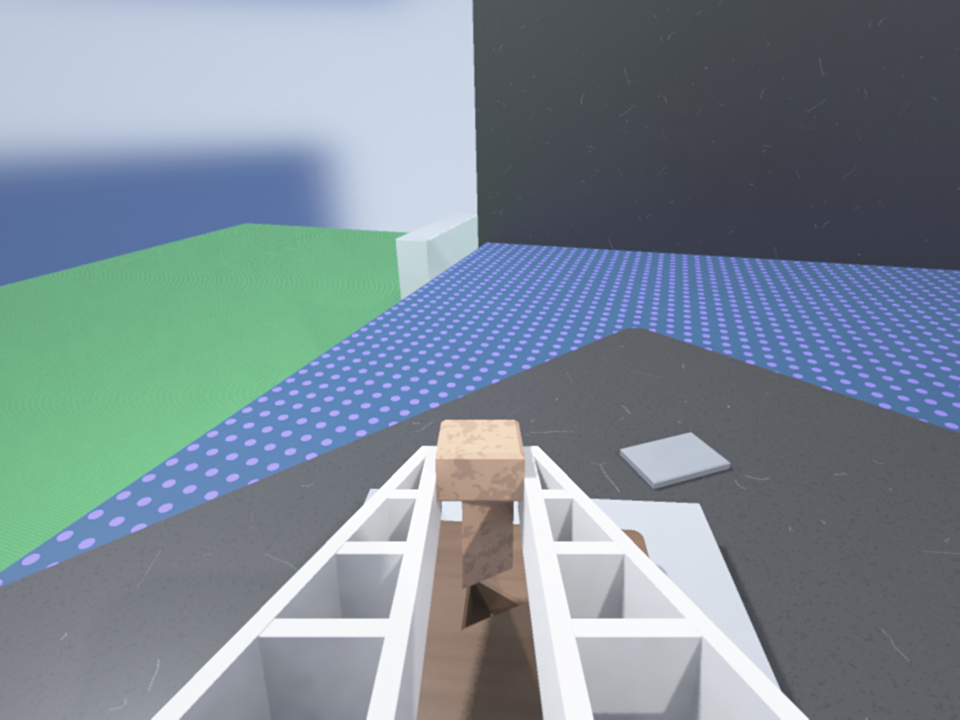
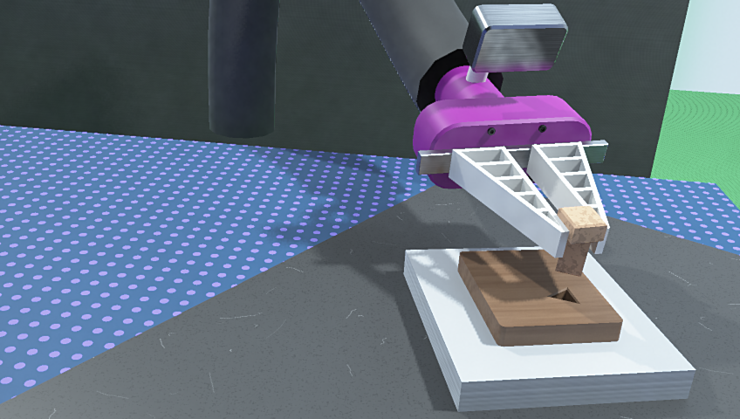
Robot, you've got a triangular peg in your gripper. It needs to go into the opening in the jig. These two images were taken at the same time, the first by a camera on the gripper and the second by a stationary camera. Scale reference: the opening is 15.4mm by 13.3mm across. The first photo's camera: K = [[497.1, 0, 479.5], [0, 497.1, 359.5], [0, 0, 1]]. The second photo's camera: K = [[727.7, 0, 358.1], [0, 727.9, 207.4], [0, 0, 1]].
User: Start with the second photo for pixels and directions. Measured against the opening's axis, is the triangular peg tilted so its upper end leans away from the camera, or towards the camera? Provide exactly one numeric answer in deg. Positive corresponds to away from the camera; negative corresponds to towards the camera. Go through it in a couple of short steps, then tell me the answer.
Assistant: Tip at (568, 270)
30 mm back along its center line: (580, 225)
If it were straight, that would be at (577, 220)
The difference has a component of 3.3 px towards the camera
At about 0.75 px/mm, that's 3.3 / 0.75 = 4.4 mm
Its upper end leans asin(4.4 / 30) = 8° that way, so its tip points away from the camera
Answer: -8
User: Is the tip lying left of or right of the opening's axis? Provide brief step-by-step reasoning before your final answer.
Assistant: Tip at (568, 270), opening at (564, 295)
Gap along the axis ≈ 14.2 mm
Pushed straight in, it lands at (564, 292)
Its miss has a component of 1.3 px left
Scale that way ≈ 1.88 px/mm
Offset = 1.3 / 1.88 = 0.7 mm
Answer: left
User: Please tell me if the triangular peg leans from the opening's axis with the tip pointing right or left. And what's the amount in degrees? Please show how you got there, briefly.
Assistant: Tip at (568, 270)
30 mm back along its center line: (580, 225)
If it were straight, that would be at (577, 220)
The difference has a component of 4.1 px right
At about 1.98 px/mm, that's 4.1 / 1.98 = 2.1 mm
Its upper end leans asin(2.1 / 30) = 4° that way, so its tip points left
Answer: left, 4°
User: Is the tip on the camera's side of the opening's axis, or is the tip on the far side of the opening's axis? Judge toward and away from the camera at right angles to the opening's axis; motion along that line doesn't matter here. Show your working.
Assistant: The second photo: tip at (568, 270), opening at (564, 295)
The first photo: tip at (480, 571), opening at (485, 600)
Let g be the gap along the axis, d the offset away from the second photo's camera, and s the offset to the right in the second photo
s ≈ -0.7 mm
In the second photo it looks 13.9 mm out along the axis: 0.88 g + 0.48 d = 13.9
In the first photo it looks 6.5 mm out along the axis: 0.62 g - 0.66 d + 0.43 s = 6.5
Solving: g = 14.2 mm, d = 3.0 mm
Answer: far side
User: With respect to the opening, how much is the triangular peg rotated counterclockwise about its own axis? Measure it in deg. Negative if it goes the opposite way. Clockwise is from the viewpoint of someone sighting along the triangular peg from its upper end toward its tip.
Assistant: +5
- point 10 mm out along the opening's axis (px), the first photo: (484, 573)
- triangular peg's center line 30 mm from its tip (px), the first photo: (480, 461)
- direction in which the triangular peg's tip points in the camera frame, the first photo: [0.00, 0.96, 0.29]
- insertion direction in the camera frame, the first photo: [0.02, 0.90, 0.44]
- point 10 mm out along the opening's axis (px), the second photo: (567, 279)
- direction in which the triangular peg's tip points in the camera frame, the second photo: [-0.06, 0.83, 0.55]
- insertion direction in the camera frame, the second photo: [-0.04, 0.91, 0.41]
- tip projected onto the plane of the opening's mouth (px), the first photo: (481, 610)
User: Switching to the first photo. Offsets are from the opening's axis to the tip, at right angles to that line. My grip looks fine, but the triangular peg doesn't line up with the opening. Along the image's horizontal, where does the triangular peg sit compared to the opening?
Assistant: To the left of it.
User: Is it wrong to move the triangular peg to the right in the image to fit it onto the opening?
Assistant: No
